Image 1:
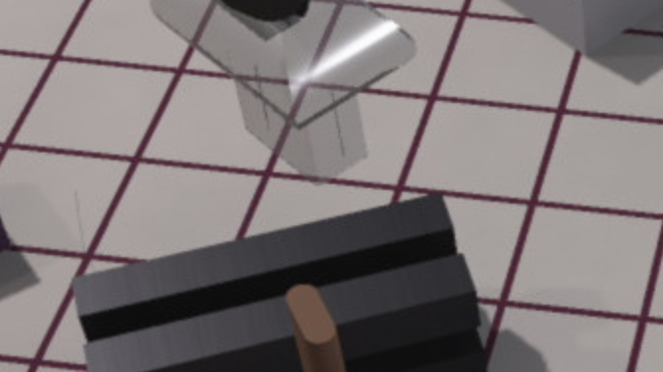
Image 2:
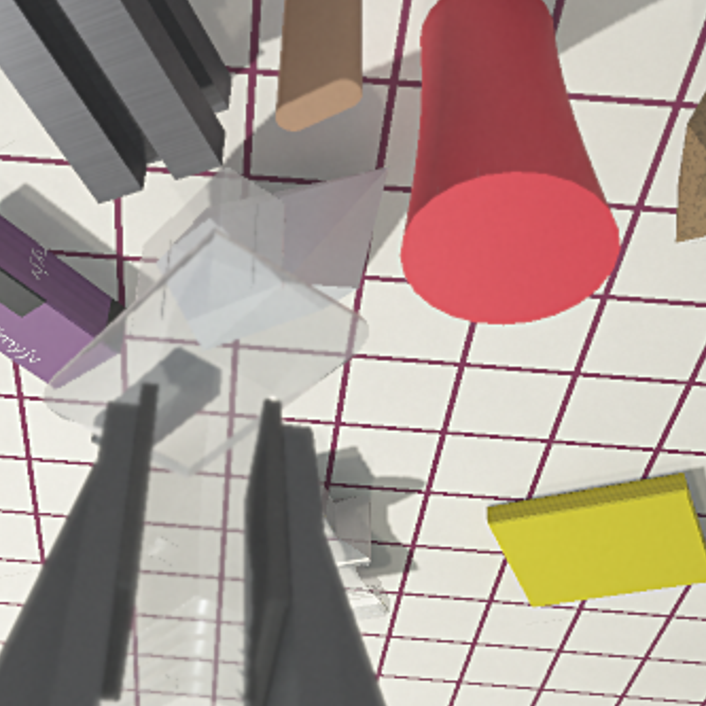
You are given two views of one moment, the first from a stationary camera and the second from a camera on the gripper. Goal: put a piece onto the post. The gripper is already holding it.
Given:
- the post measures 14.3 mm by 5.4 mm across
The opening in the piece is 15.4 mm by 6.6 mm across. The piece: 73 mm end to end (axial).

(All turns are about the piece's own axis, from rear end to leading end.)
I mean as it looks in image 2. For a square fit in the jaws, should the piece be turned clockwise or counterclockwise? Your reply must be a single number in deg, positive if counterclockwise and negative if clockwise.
30
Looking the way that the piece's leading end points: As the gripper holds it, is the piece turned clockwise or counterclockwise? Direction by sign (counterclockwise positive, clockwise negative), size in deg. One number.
-30
